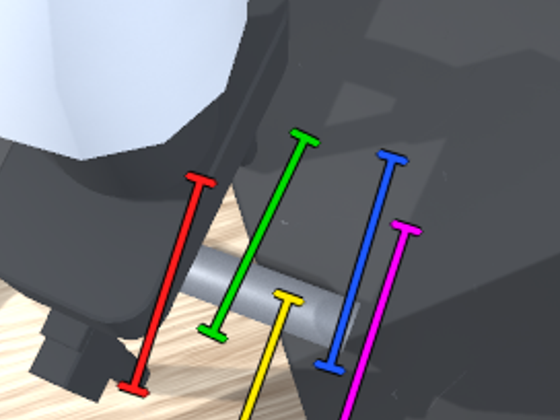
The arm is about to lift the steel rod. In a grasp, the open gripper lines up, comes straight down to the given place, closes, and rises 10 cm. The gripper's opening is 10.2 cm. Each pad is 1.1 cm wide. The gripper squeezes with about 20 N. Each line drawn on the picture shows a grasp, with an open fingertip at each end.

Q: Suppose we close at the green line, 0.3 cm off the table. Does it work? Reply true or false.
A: true
